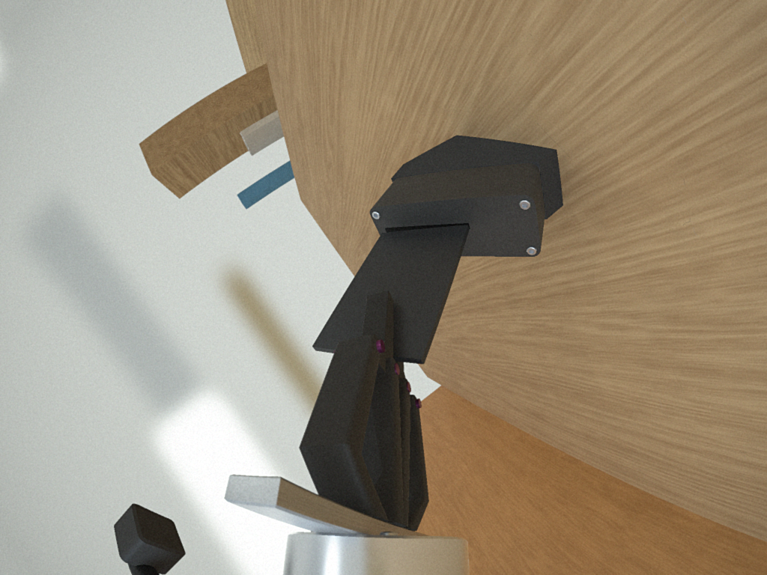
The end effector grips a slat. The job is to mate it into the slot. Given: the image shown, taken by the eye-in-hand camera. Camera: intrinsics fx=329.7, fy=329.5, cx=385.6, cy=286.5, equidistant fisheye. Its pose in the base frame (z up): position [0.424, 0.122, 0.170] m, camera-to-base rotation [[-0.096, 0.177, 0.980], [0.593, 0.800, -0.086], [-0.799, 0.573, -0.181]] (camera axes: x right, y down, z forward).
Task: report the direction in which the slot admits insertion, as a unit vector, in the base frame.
[0.40, -0.37, -0.84]
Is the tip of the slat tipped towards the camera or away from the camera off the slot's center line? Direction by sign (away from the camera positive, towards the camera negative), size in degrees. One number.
3
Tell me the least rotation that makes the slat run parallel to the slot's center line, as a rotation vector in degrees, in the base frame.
[2, 4, -1]
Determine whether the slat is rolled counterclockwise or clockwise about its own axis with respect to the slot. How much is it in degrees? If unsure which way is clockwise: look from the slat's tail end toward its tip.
0 deg
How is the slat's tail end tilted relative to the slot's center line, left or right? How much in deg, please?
2 deg right
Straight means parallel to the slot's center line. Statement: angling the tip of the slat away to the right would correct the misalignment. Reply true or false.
true
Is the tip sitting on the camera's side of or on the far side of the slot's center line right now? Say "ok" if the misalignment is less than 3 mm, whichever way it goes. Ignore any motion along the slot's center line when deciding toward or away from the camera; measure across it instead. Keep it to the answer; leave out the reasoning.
ok
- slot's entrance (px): [424, 228]
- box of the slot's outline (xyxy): [384, 223, 470, 232]
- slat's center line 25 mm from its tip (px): [410, 256]
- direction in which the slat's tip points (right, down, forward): [0.36, -0.70, 0.62]
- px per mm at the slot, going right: 1.6
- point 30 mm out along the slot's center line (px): [406, 259]
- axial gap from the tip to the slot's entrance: 3.3 mm
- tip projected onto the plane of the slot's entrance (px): [425, 227]
